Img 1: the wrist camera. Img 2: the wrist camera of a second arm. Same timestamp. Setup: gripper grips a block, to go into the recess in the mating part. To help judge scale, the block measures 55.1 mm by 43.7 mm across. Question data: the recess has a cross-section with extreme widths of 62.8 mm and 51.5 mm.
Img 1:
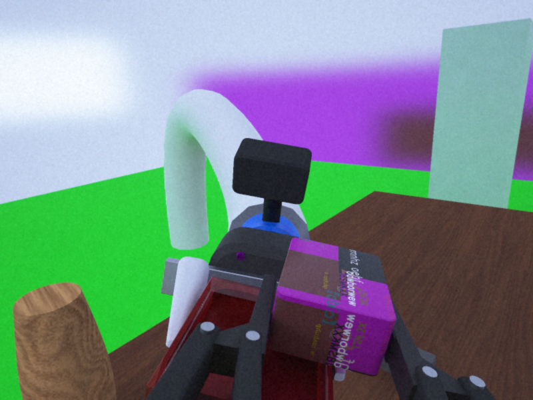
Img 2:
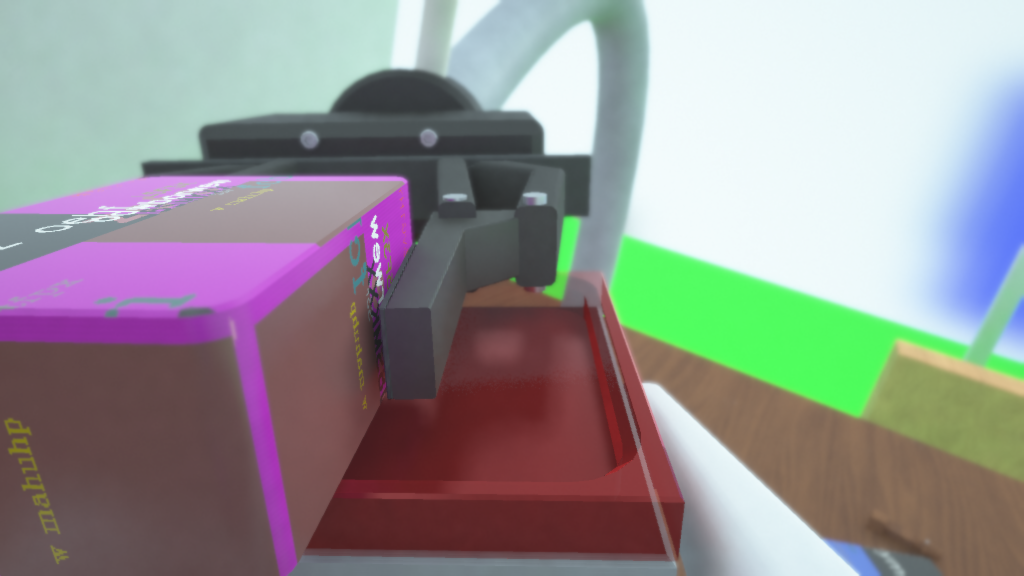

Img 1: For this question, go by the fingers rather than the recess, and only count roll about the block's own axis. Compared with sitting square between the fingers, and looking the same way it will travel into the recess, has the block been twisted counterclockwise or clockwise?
clockwise
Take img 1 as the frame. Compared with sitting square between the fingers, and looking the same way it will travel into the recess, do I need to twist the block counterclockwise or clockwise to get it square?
counterclockwise
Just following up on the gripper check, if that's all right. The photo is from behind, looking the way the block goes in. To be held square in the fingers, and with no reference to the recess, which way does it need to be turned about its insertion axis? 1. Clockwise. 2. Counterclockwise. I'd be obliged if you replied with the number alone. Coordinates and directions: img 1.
2
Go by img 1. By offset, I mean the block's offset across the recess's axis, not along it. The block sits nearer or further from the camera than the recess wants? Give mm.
Further, 21.7 mm.
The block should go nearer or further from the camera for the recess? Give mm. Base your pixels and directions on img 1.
Nearer, 21.7 mm.
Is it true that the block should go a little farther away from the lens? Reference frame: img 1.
No
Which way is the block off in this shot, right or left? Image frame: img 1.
It's off to the right.
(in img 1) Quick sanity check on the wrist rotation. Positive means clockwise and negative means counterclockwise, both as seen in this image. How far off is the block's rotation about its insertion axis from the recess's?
1.7°
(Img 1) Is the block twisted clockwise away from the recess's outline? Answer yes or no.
Yes
